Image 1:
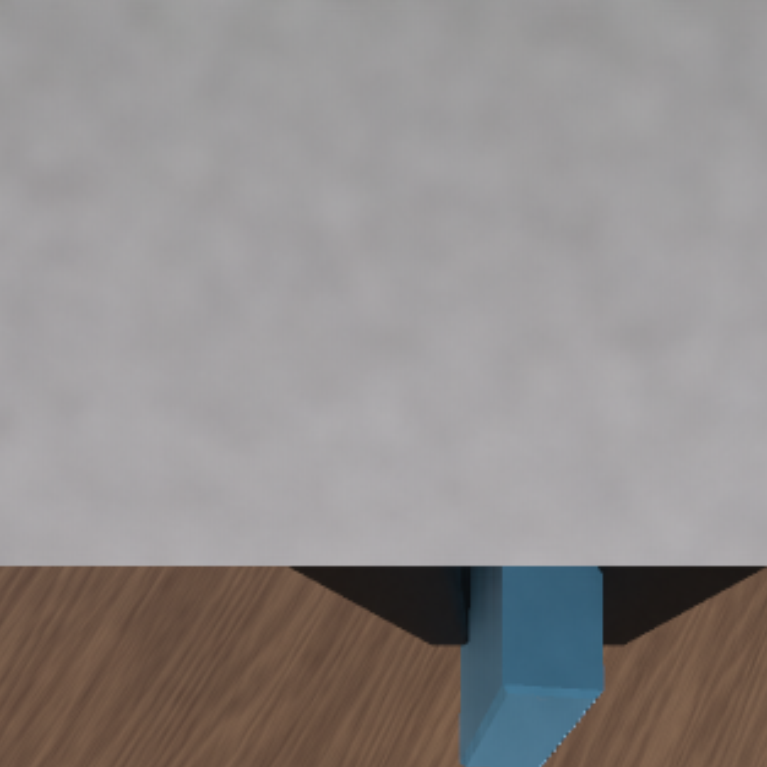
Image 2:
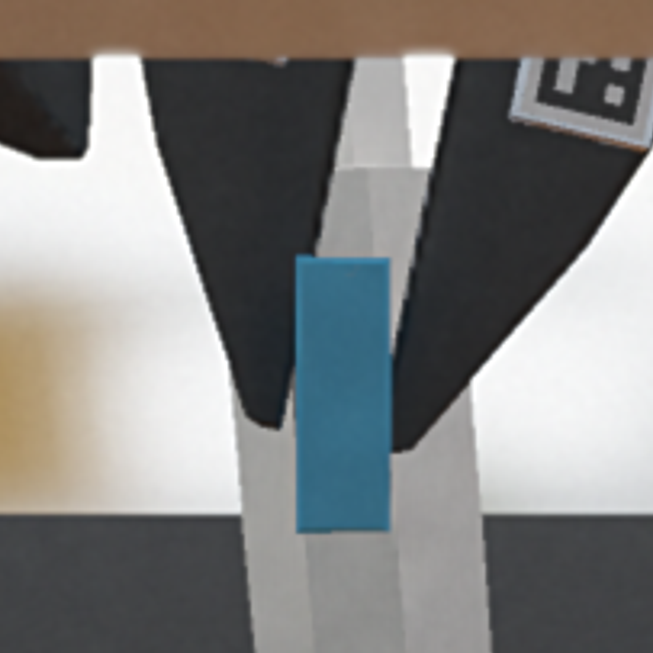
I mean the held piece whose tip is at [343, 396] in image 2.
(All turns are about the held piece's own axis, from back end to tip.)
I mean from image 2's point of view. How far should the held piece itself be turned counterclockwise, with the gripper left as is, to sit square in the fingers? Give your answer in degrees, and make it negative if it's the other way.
-11
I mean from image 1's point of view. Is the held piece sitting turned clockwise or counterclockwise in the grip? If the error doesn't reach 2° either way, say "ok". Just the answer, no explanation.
Clockwise
